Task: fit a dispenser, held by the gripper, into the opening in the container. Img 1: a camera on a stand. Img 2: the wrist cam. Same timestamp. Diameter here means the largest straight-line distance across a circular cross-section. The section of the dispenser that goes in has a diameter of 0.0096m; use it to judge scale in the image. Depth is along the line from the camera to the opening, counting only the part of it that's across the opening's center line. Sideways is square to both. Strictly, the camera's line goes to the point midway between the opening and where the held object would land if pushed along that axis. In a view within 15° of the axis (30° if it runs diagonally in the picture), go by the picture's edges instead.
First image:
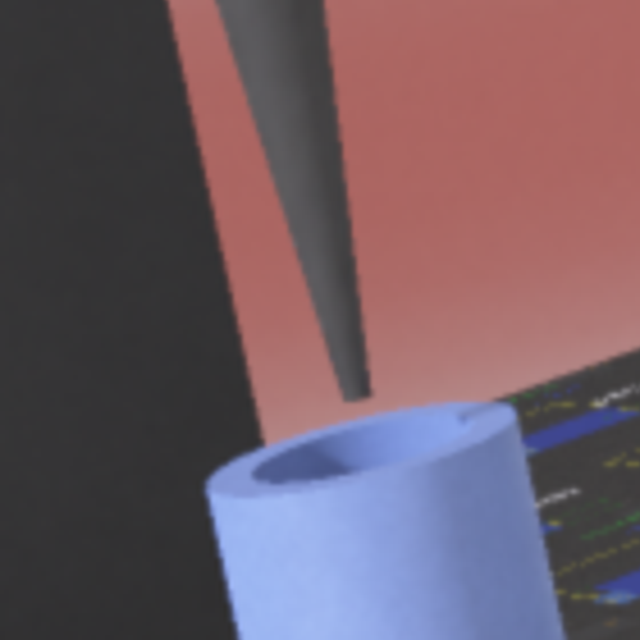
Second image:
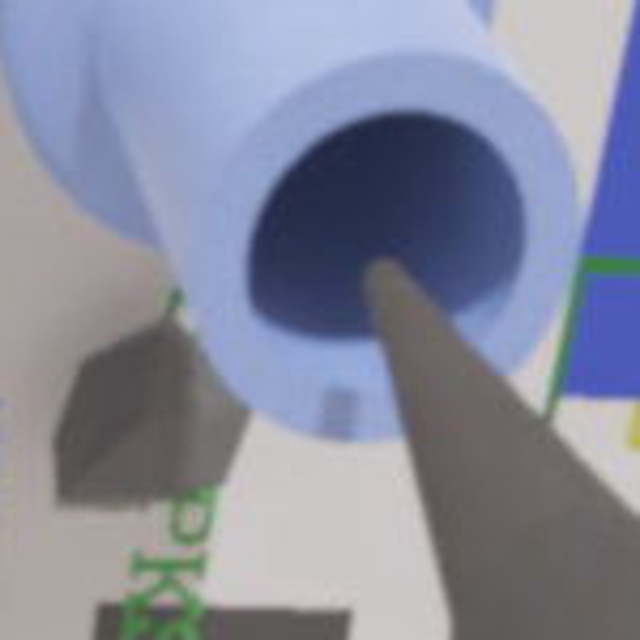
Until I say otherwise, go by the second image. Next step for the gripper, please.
It's lined up and straight, so slide it straight in.
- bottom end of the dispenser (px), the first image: [358, 398]
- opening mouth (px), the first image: [361, 448]
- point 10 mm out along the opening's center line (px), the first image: [330, 302]
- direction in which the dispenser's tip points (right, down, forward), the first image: [0.21, 0.98, 0.04]
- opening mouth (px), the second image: [385, 254]
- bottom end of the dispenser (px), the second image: [382, 277]
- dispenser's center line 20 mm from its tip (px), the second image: [463, 426]
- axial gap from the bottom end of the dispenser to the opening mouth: 3.4 mm
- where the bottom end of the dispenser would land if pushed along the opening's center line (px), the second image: [370, 254]
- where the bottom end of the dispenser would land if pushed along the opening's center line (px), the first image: [368, 448]
